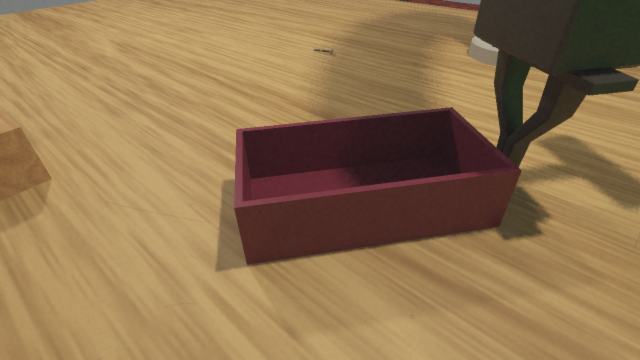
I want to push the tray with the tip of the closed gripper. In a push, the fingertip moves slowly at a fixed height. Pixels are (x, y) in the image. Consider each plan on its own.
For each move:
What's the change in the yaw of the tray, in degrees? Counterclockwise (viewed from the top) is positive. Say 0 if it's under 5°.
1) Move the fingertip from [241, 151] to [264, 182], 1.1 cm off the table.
19
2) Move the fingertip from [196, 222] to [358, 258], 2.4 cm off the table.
34
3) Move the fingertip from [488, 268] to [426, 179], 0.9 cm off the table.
33
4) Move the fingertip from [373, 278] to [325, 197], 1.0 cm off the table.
-29
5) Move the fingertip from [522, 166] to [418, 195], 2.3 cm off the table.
-13
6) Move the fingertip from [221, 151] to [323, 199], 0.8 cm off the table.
37
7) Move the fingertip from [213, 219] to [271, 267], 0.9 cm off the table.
17
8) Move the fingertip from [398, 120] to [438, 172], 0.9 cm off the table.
-25
